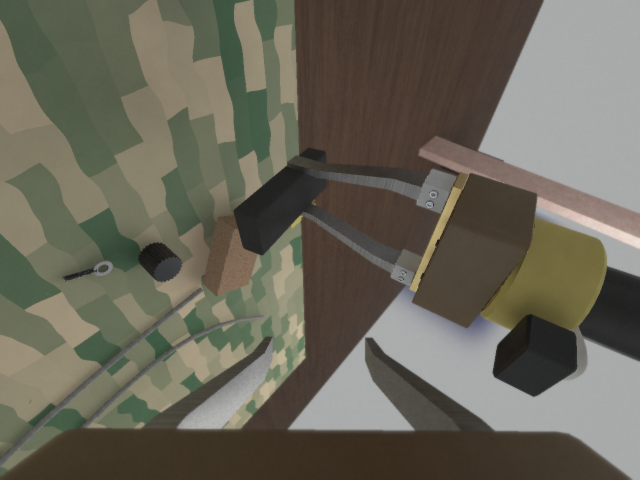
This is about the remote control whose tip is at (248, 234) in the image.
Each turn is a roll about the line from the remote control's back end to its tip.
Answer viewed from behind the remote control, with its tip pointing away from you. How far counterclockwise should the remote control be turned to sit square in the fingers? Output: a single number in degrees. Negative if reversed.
5.5
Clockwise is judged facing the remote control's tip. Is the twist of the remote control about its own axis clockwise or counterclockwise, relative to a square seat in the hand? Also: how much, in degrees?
counterclockwise, 5.5°
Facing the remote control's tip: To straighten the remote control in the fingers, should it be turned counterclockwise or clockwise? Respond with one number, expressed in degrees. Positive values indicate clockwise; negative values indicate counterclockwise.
5.5
